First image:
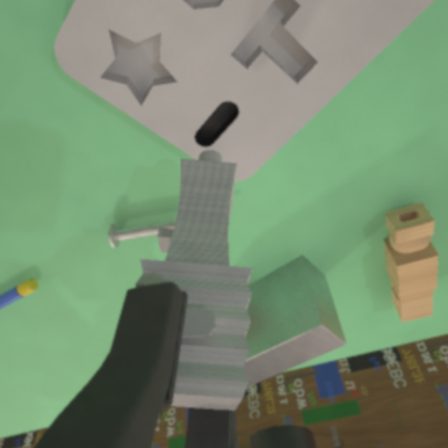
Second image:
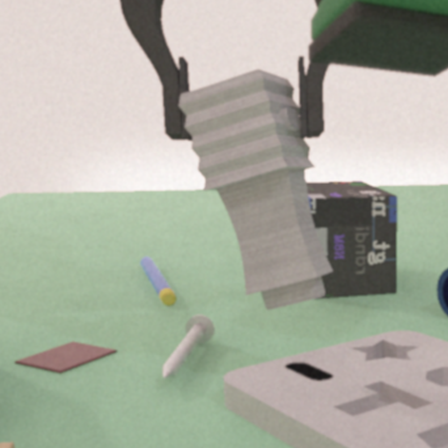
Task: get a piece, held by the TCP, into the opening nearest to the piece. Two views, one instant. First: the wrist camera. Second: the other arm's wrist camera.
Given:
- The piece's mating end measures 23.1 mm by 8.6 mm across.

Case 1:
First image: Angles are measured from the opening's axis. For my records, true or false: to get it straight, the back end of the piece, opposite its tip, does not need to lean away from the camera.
True
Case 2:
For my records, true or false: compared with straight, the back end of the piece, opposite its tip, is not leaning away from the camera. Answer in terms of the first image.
False
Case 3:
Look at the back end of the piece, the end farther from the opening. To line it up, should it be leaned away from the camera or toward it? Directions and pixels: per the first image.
Toward it
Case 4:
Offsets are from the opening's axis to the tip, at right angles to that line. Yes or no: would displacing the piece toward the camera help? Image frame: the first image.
Yes
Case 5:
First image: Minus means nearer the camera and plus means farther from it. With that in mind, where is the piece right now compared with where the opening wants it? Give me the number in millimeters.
+5.1 mm
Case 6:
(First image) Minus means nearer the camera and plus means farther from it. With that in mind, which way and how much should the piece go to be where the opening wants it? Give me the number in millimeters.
-5.1 mm
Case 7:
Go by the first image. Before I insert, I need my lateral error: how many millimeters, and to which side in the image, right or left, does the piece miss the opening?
3.2 mm, left
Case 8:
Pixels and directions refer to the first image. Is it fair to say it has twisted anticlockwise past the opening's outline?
Yes
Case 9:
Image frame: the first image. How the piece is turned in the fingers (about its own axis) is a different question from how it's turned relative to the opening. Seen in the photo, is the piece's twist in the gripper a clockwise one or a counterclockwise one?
It's a clockwise twist.
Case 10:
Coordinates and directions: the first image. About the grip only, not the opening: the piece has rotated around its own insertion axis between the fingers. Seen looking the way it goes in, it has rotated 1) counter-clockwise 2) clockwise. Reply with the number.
2
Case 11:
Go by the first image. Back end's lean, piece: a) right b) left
b
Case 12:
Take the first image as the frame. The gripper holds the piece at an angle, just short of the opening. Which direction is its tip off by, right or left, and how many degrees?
Right, 7 degrees
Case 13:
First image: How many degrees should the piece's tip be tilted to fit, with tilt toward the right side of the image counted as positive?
-7°
